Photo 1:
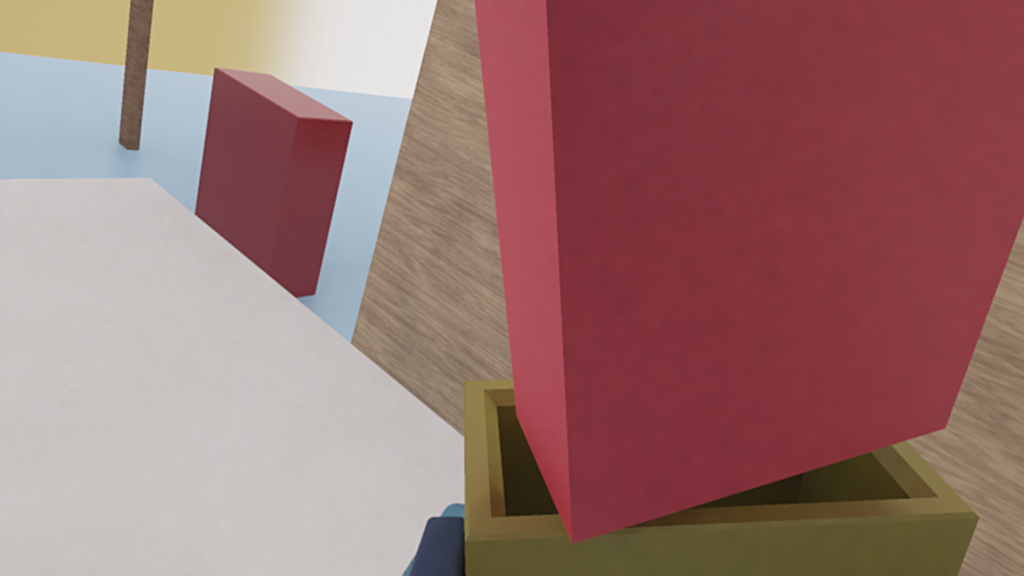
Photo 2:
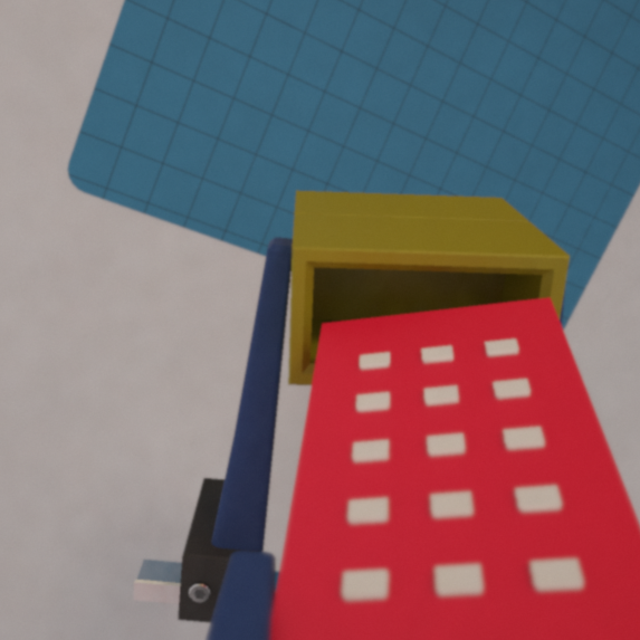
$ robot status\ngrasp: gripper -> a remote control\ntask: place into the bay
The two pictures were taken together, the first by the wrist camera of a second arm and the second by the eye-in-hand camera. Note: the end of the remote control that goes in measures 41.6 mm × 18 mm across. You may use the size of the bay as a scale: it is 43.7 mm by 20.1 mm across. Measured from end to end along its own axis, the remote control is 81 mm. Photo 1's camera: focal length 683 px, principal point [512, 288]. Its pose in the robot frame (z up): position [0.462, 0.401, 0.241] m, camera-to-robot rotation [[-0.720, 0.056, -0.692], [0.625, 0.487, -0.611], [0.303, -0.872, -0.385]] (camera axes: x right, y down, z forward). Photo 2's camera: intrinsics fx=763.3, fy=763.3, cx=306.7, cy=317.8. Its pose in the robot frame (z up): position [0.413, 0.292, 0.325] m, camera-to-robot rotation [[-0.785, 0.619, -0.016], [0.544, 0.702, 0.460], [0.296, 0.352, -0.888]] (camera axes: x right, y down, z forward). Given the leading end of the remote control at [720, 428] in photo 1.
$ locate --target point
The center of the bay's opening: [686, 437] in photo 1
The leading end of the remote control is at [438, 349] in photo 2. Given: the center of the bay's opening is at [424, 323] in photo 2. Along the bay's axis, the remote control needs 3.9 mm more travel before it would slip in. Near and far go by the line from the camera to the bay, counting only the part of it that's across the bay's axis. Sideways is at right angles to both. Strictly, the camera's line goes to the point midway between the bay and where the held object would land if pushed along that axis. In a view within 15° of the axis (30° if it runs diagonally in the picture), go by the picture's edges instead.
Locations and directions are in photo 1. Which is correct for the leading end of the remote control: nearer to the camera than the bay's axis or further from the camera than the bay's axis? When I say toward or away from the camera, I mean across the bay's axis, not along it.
nearer
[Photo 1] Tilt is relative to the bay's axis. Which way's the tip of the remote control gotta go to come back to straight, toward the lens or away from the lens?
Toward
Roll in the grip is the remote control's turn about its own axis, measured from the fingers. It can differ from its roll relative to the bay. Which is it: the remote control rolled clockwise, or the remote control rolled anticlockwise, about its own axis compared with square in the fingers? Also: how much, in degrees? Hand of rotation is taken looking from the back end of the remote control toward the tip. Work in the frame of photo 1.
anticlockwise, 12°
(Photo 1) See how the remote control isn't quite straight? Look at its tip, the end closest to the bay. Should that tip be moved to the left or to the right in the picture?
Left
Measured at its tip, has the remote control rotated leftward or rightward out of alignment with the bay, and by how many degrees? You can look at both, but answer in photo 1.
Rightward, 2°
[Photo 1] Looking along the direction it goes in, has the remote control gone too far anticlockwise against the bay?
Yes
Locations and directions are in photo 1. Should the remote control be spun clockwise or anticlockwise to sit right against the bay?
clockwise
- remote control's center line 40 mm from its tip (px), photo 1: [765, 61]
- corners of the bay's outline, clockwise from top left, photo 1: [496, 395], [824, 385], [915, 487], [505, 505]
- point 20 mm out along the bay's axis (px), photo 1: [707, 282]
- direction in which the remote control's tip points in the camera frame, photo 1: [0.08, 0.83, 0.55]
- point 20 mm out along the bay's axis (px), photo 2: [442, 365]
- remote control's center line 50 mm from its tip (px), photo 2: [456, 542]
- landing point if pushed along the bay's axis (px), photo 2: [434, 341]
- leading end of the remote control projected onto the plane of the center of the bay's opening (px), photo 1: [716, 457]
